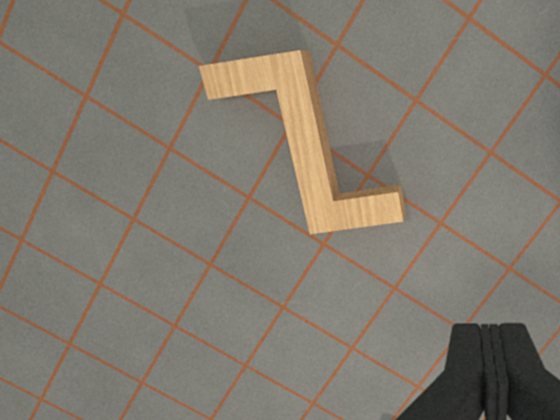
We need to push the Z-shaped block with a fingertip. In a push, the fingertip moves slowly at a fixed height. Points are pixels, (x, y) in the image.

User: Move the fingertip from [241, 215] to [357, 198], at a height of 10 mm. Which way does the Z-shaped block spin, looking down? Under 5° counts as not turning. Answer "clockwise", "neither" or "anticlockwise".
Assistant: anticlockwise
